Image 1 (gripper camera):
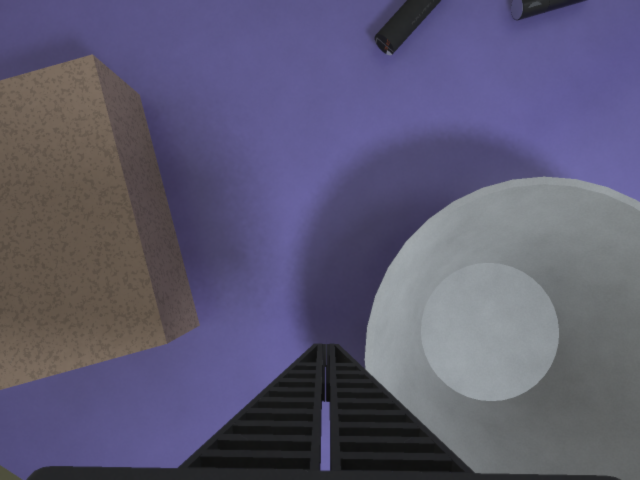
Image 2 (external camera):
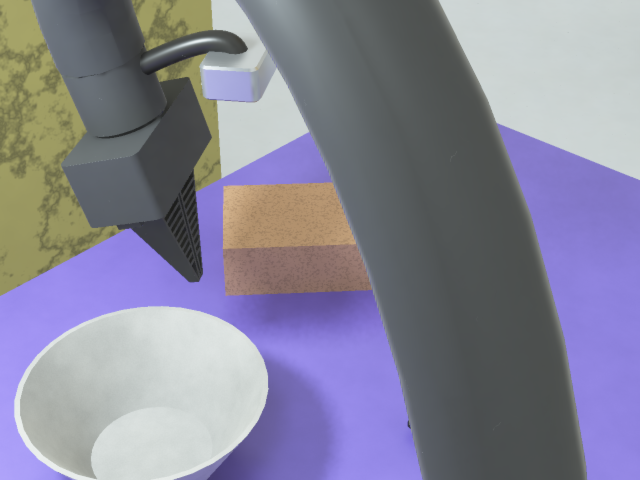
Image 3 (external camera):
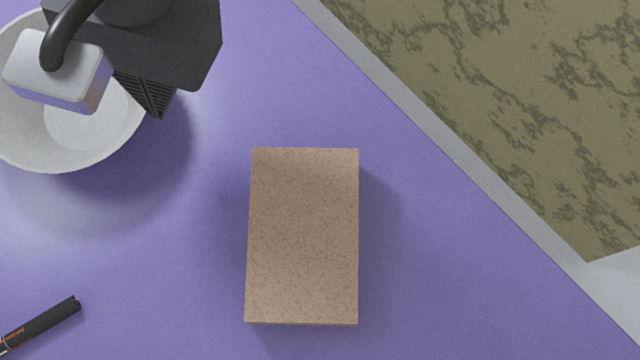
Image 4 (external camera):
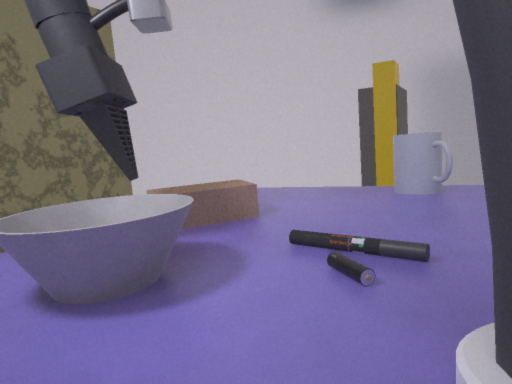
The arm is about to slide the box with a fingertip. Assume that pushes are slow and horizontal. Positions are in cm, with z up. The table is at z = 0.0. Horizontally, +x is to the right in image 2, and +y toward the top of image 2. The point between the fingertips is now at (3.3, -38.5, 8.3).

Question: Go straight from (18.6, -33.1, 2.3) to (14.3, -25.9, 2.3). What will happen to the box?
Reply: It slides, and turns counterclockwise by about 20° (seen from above).
